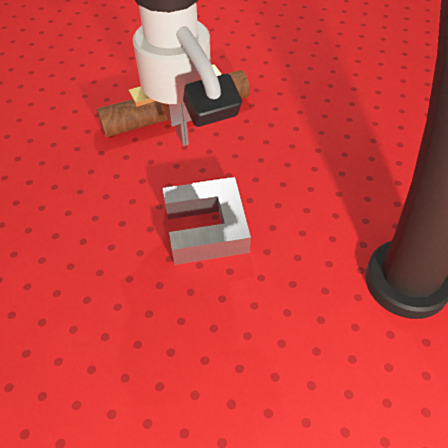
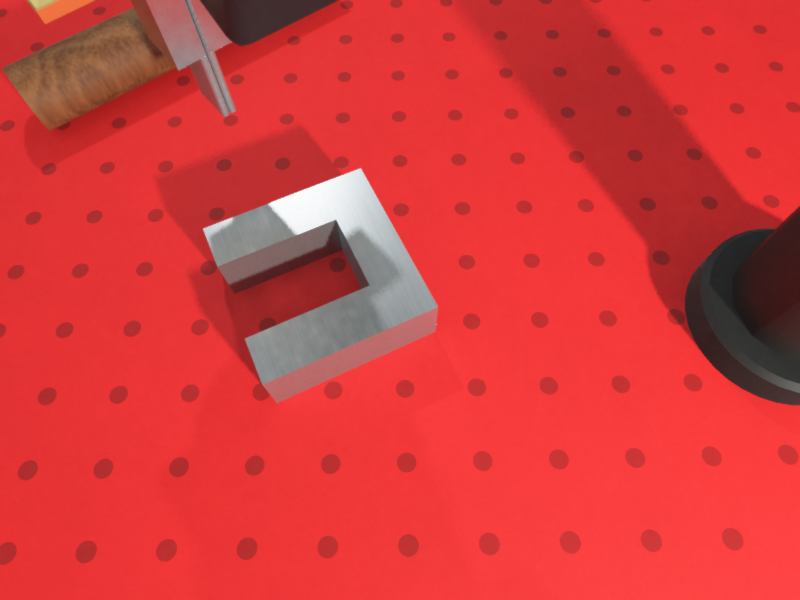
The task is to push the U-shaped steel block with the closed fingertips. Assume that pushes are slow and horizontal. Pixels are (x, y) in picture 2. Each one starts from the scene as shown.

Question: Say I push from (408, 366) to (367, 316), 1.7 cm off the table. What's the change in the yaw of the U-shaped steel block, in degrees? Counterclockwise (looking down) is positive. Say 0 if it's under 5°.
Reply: 0

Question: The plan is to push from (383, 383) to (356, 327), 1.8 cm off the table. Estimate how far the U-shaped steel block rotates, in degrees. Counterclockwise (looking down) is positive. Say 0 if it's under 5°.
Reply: 0
